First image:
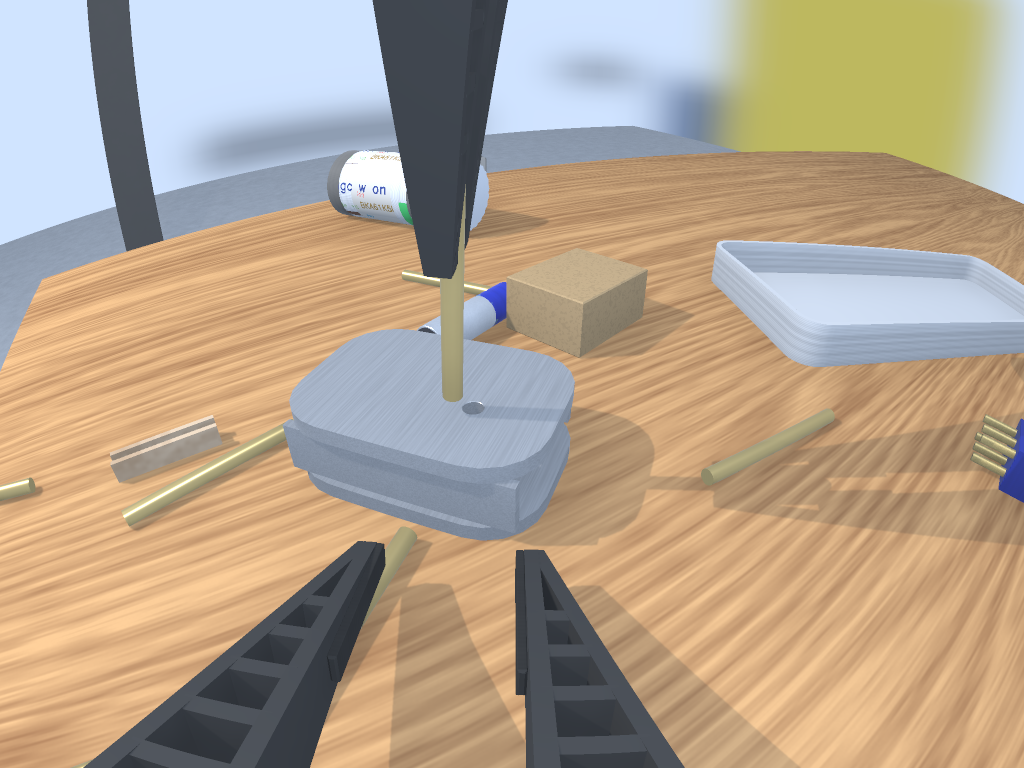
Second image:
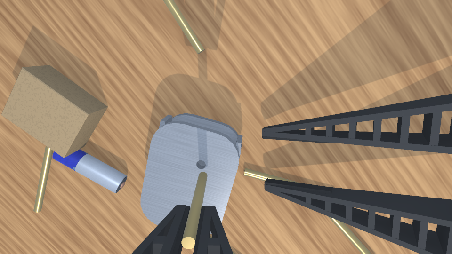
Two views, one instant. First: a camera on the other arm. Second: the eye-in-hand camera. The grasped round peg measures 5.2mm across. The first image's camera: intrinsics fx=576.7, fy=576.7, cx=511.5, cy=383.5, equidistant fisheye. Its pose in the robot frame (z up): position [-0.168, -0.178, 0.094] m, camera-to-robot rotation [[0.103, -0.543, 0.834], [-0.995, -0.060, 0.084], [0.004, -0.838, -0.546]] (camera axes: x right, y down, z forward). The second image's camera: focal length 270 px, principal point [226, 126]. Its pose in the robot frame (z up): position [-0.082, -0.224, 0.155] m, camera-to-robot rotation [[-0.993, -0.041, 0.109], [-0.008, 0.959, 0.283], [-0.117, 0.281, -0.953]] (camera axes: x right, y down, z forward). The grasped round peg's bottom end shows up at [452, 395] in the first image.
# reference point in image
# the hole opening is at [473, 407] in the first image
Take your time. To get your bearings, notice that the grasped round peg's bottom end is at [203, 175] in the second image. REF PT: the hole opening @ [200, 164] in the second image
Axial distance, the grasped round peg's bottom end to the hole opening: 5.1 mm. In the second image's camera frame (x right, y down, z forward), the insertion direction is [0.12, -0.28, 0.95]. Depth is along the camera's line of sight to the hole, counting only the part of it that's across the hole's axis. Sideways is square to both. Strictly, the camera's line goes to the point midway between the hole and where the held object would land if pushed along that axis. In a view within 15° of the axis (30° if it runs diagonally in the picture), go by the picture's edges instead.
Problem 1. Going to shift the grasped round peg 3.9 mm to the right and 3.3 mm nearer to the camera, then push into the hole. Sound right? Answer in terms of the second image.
Not yet. That move goes the wrong way. Tilt the grasped round peg's tail end 4.4° to the left and 6.1° further from the camera, pivoting on its leading end. Move the grasped round peg 3.9 mm to the left and 3.3 mm nearer to the camera. Then push it straight in.
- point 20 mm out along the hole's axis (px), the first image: [470, 338]
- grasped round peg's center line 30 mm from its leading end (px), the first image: [452, 290]
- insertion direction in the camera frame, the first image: [0.00, 0.84, 0.55]
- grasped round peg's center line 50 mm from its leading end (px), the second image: [192, 224]
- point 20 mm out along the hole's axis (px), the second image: [193, 180]
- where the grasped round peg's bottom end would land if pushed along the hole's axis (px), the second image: [204, 172]
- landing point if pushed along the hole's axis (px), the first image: [453, 411]
